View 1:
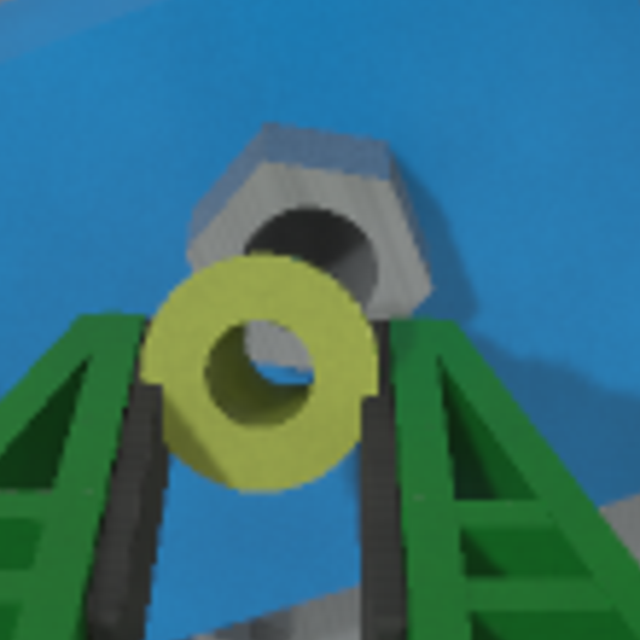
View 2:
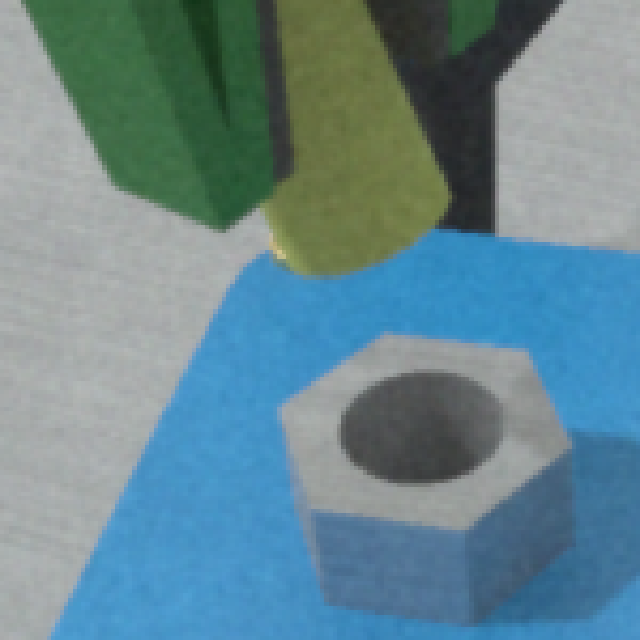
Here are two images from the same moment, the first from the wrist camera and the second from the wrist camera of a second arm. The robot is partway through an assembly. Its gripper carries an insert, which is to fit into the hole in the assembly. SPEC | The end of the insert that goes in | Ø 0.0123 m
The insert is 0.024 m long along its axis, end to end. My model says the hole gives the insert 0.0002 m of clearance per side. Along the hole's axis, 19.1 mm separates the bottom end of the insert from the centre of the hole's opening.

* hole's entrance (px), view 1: (309, 271)
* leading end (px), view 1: (291, 339)
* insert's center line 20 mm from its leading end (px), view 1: (265, 367)
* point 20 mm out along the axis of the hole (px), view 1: (306, 368)
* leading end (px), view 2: (367, 225)
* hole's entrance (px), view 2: (422, 426)
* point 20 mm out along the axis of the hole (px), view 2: (402, 216)
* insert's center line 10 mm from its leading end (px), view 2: (310, 105)
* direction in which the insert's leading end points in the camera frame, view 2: [0.30, 0.75, 0.59]
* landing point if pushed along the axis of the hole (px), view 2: (389, 425)
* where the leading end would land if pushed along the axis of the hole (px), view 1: (295, 248)
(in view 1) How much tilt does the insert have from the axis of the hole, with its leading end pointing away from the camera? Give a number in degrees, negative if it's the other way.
20
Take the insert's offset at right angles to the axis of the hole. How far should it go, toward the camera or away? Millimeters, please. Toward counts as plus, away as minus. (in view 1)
-2.2 mm
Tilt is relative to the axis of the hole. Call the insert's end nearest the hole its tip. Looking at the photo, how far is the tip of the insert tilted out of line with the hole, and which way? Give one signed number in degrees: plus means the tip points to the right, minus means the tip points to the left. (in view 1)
5°
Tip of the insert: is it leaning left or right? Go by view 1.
Right.
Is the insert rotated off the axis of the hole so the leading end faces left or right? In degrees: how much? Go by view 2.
right, 18°
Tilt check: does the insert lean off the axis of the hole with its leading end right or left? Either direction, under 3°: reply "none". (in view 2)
right
